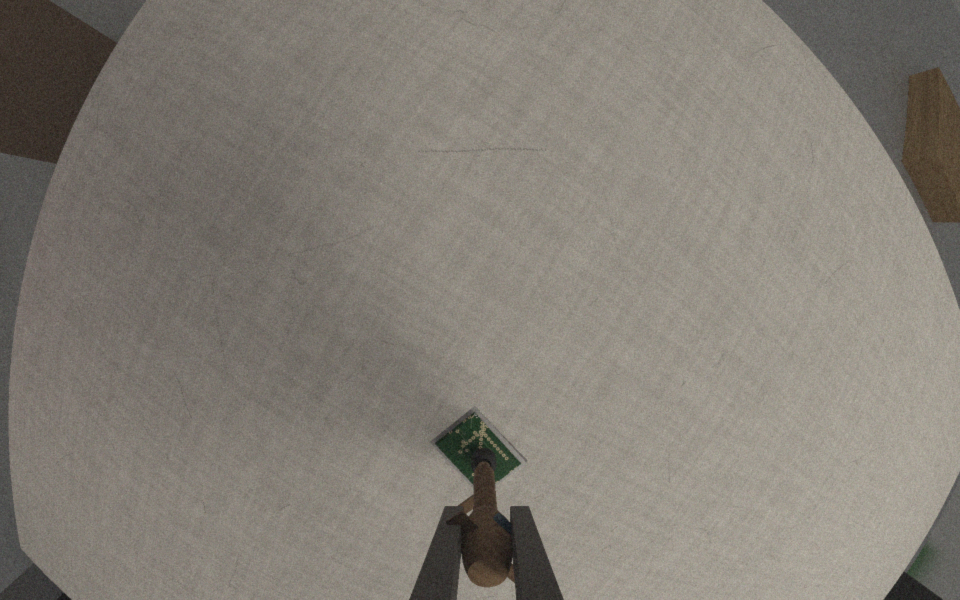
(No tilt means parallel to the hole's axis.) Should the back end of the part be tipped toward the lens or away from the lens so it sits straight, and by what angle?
Toward the lens, 3°
